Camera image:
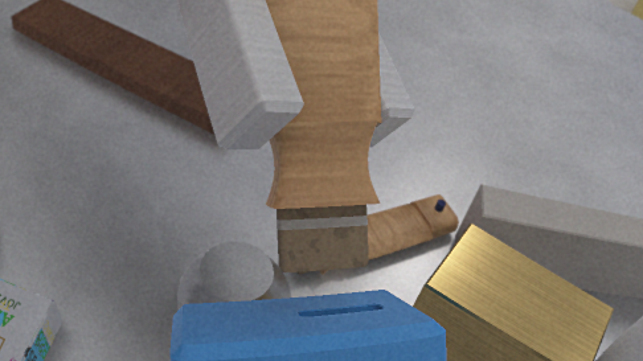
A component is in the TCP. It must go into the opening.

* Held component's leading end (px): (324, 268)
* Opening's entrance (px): (341, 310)
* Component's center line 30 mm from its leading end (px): (317, 52)
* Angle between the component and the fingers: 27°
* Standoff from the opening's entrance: 8 mm
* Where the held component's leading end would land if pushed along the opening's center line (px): (326, 322)

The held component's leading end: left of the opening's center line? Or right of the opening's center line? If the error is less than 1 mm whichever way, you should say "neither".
Left

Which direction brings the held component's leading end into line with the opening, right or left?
Right

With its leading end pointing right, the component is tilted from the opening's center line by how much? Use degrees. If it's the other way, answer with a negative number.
0

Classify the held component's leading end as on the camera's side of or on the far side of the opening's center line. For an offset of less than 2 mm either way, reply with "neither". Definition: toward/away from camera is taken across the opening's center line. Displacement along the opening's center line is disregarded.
Camera's side

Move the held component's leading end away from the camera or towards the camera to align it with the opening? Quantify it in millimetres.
Away, 6 mm

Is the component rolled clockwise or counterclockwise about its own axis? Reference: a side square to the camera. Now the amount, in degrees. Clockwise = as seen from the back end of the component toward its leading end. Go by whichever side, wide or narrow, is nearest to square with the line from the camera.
Counterclockwise, 12°

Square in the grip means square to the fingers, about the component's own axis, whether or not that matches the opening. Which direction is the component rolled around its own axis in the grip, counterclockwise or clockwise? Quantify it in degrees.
Clockwise, 31°
